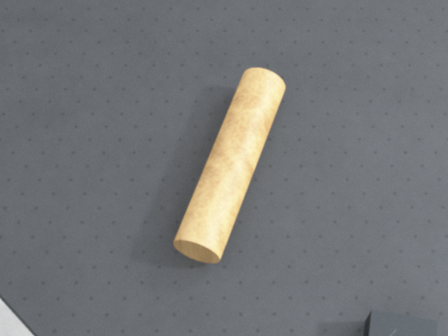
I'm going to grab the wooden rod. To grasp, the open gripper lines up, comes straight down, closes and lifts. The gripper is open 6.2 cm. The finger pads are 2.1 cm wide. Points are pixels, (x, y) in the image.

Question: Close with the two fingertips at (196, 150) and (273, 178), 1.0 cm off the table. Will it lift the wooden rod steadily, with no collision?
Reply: Yes.
